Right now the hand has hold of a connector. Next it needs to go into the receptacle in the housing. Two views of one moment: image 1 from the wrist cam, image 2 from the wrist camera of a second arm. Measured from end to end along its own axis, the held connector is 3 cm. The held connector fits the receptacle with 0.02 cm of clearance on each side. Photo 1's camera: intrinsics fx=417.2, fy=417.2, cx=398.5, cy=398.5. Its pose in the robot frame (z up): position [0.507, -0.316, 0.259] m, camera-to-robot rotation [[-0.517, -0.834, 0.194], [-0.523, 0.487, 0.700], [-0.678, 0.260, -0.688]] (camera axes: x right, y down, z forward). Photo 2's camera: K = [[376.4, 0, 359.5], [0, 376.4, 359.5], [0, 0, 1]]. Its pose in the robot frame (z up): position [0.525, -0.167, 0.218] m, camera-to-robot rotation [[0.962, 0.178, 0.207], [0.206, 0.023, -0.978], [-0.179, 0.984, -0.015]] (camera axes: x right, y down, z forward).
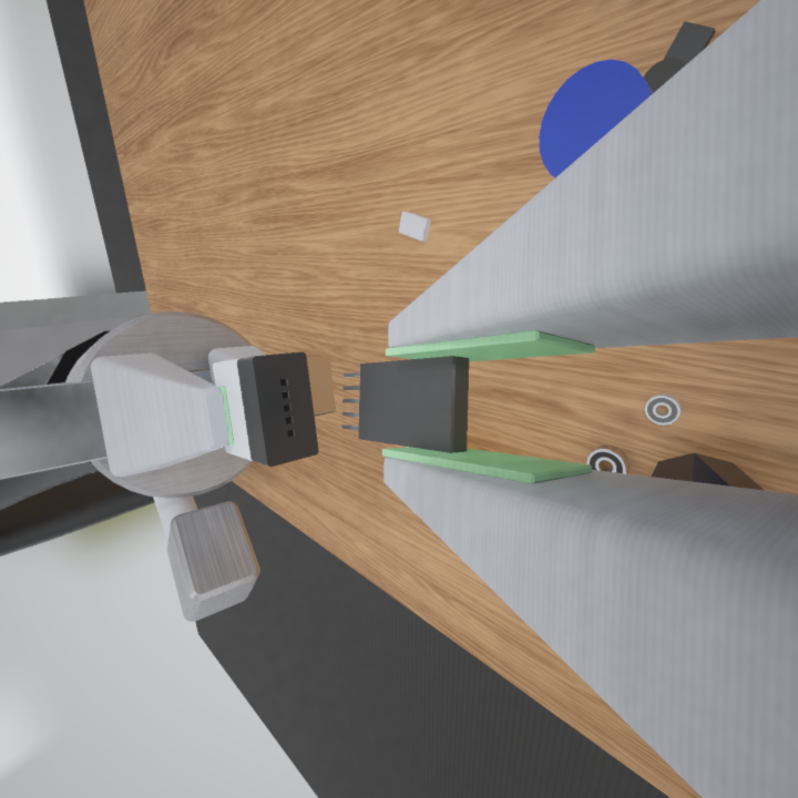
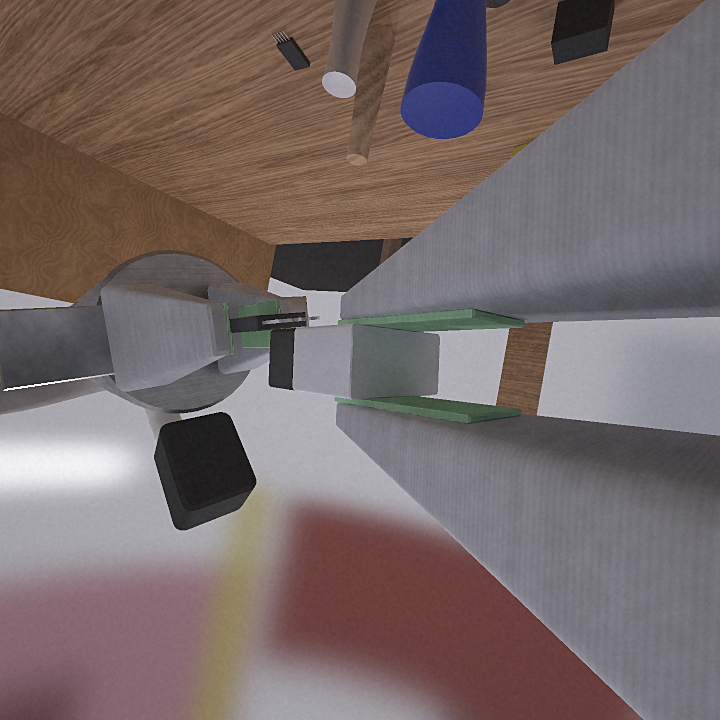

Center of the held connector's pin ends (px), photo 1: [344, 400]
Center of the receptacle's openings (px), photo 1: [287, 408]
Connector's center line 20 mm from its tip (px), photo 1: [412, 403]
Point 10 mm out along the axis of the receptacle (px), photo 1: [312, 409]
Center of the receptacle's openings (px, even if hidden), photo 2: [315, 359]
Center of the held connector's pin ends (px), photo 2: [299, 319]
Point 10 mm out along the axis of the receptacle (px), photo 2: [289, 358]
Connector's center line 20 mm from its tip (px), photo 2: [258, 323]
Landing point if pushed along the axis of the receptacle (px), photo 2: [317, 317]
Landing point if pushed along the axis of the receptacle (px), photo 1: [326, 400]
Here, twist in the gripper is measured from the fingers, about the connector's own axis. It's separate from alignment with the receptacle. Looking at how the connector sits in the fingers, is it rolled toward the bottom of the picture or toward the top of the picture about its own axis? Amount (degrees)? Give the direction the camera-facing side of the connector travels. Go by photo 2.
0.3° up
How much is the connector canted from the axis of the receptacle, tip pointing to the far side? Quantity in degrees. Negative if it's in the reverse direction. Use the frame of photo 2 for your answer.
0.0
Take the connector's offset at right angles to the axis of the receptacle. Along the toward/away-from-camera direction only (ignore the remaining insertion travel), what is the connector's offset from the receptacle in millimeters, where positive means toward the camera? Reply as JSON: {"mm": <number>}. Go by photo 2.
{"mm": -1.0}
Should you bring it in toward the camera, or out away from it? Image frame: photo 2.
In toward the camera
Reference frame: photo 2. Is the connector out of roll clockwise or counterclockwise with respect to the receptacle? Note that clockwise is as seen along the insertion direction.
Clockwise
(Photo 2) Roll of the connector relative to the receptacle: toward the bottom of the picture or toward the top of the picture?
Down
